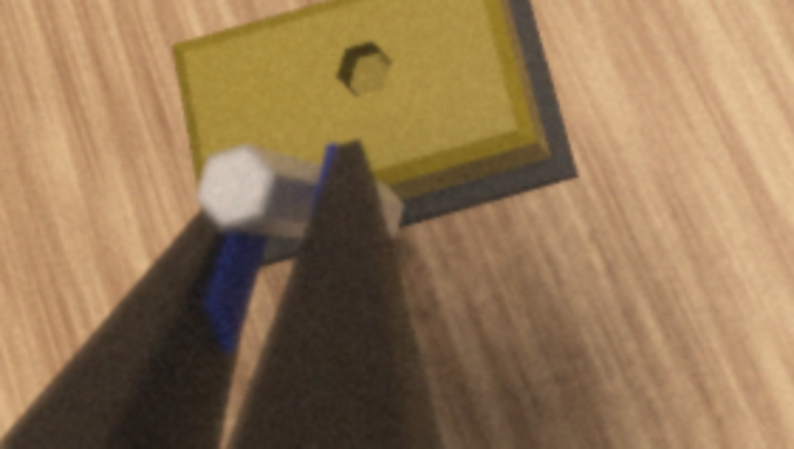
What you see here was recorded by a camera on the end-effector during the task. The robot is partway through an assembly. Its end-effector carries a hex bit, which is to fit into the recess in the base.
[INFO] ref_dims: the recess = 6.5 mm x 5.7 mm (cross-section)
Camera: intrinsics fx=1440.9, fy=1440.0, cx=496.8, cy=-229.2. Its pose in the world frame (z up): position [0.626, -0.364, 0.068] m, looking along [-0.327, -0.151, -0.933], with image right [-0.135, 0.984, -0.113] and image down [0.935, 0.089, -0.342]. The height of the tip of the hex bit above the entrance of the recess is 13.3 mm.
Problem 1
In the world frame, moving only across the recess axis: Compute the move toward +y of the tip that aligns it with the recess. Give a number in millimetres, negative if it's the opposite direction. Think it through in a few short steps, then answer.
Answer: Move to the right ≈ -4.4 mm, along [-0.14, 0.99, 0.00]
Move toward the bottom of the picture ≈ -16.5 mm, along [0.99, 0.14, 0.00]
y: -4.4 × 0.99 + -16.5 × 0.14 = -6.7 mm
Final answer: -6.7

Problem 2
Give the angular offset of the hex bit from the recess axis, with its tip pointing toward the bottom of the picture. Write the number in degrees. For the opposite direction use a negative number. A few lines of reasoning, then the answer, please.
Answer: Tip at [375, 213]
30 mm back along its center line: [290, 197]
If it were straight, that would be at [304, 193]
The difference has a component of 3.8 px toward the bottom of the picture
At about 12.8 px/mm, that's 3.8 / 12.8 = 0.3 mm
Its back end leans asin(0.3 / 30) = 1° that way, so its tip points toward the top of the picture
Final answer: -1

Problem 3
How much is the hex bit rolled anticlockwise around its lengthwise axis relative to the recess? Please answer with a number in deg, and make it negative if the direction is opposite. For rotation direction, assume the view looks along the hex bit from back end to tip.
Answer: 1

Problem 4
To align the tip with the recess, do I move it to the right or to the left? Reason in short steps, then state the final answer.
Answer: Tip at [375, 213], recess at [364, 68]
Gap along the axis ≈ 13.3 mm
Pushed straight in, it lands at [398, 220]
Its miss has a component of 38.9 px to the right
Scale that way ≈ 8.84 px/mm
Offset = 38.9 / 8.84 = 4.4 mm
Final answer: left

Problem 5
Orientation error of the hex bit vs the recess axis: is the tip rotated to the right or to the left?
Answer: right

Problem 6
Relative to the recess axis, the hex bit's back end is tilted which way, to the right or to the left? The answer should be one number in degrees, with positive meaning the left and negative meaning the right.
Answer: 2

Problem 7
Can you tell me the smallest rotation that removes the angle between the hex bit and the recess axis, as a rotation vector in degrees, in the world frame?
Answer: [-2, -1, 0]

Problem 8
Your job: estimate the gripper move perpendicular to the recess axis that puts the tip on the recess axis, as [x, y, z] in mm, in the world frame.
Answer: [-15.8, -6.6, 0.0]

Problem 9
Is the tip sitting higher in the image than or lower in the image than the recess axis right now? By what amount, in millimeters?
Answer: 16.5 mm lower

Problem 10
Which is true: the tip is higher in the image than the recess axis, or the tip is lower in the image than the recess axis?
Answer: lower
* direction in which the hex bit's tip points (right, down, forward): [0.15, 0.33, 0.93]
